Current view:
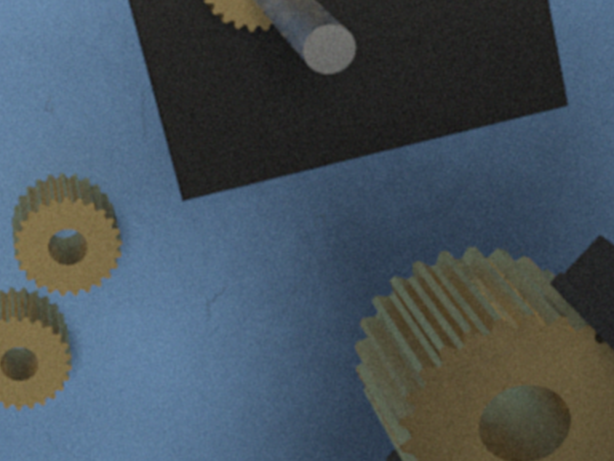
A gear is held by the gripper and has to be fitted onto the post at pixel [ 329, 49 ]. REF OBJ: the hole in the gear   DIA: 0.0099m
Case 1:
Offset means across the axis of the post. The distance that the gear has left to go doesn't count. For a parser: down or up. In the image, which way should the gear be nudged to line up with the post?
up
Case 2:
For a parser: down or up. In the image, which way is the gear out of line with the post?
down
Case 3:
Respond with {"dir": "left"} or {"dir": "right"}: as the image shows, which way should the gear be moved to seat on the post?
{"dir": "right"}
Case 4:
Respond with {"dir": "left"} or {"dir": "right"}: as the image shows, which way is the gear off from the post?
{"dir": "left"}
